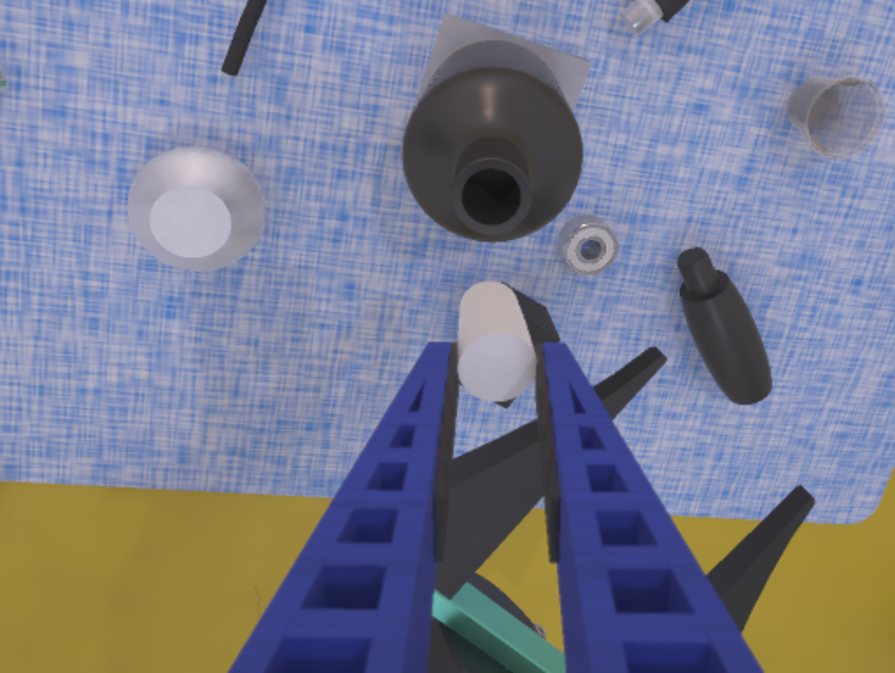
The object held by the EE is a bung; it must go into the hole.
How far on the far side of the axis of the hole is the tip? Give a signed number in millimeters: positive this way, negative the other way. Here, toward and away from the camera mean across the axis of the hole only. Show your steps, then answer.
Tip at [488, 307], hole at [491, 197]
Gap along the axis ≈ 31.8 mm
Pushed straight in, it lands at [490, 251]
Its miss has a component of 53.8 px farther from the camera
Scale that way ≈ 3.8 px/mm
Offset = 53.8 / 3.8 = 14.2 mm
Final answer: 14.2

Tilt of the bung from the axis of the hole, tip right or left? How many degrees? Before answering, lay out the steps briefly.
Tip at [488, 307]
20 mm back along its center line: [496, 360]
If it were straight, that would be at [487, 354]
The difference has a component of 9.1 px right
At about 5.38 px/mm, that's 9.1 / 5.38 = 1.7 mm
Its back end leans asin(1.7 / 20) = 5° that way, so its tip points left
Final answer: left, 5°

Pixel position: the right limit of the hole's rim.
[521, 198]

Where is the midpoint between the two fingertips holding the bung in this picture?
[496, 368]

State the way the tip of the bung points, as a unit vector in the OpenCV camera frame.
[-0.06, -0.32, 0.94]
